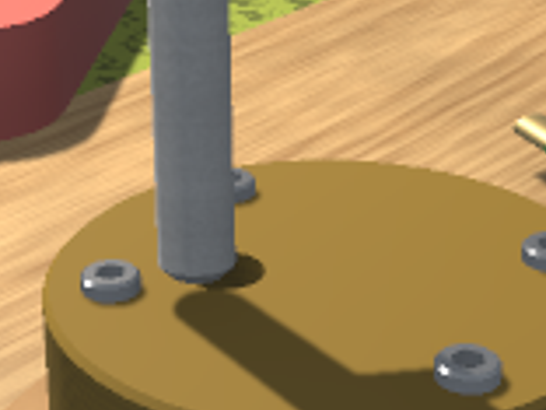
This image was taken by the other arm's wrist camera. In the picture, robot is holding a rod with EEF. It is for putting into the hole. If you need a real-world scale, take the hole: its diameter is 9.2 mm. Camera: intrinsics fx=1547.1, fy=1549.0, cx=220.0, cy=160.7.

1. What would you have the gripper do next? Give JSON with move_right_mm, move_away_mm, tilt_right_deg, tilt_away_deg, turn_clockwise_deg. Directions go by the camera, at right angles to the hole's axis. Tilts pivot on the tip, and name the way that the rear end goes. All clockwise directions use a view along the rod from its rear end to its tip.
{"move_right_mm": 3.0, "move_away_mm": 6.1, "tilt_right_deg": 1, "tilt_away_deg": -7, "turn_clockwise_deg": 0}
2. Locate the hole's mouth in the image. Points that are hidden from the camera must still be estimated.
(224,270)
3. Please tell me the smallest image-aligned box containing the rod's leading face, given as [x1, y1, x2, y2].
[171, 265, 223, 283]
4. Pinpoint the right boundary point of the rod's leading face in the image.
(223,273)
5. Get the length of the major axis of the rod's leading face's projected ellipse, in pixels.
52 px
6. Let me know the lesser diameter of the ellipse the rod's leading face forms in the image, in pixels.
18 px
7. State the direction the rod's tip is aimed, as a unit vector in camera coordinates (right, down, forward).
[0.03, 0.96, 0.28]
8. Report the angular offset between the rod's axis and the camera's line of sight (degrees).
70°
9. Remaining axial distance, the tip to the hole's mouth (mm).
2.8 mm
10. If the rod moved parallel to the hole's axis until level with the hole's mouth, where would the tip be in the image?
(197,296)
